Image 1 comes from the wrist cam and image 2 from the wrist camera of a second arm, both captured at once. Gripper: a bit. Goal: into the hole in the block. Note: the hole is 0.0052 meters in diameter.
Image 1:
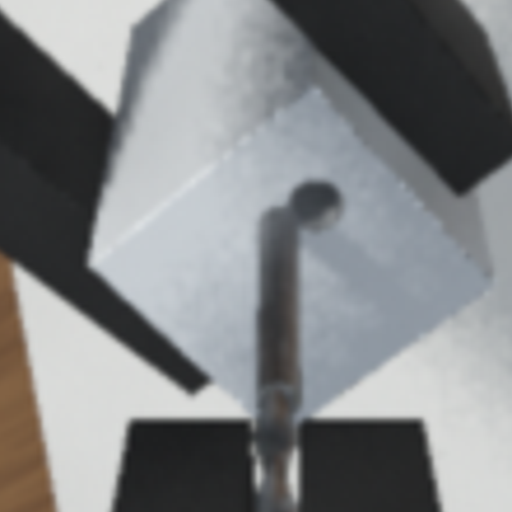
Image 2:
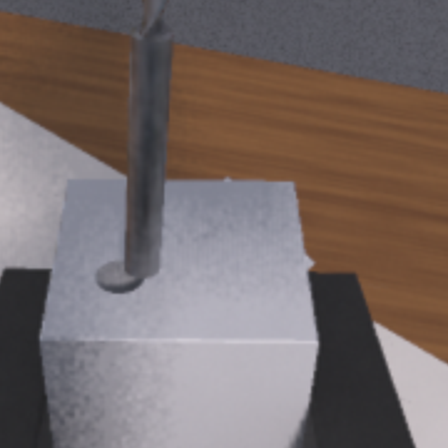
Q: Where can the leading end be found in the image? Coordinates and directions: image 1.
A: (279, 220)

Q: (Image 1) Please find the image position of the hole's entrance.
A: (315, 206)

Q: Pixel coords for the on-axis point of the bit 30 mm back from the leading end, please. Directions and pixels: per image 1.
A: (278, 442)

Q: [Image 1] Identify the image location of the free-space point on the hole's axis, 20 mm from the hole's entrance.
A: (320, 326)

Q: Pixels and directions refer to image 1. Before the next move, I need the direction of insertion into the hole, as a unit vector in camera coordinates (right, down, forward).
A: [0.00, -0.58, 0.82]

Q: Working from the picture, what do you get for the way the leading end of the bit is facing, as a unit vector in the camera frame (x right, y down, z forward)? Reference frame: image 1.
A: [0.00, -0.64, 0.77]

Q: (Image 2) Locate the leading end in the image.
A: (141, 270)

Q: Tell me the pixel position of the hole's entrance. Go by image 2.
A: (120, 276)

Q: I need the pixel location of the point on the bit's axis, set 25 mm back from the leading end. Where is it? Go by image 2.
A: (152, 35)

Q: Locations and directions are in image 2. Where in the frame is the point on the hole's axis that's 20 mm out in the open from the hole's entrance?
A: (112, 110)

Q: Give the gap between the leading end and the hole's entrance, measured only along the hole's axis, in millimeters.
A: 3 mm

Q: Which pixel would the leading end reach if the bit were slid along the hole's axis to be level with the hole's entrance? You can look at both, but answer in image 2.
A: (142, 291)

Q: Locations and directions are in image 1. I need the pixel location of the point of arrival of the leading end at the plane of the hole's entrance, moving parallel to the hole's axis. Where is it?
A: (279, 204)

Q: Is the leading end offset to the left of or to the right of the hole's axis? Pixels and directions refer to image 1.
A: Left

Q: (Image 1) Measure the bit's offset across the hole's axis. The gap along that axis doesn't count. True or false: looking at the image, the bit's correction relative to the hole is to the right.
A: True

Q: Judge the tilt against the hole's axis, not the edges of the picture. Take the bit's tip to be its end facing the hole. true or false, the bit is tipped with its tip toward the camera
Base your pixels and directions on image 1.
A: true

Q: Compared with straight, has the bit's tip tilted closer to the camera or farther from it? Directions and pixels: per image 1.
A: Closer to the camera.
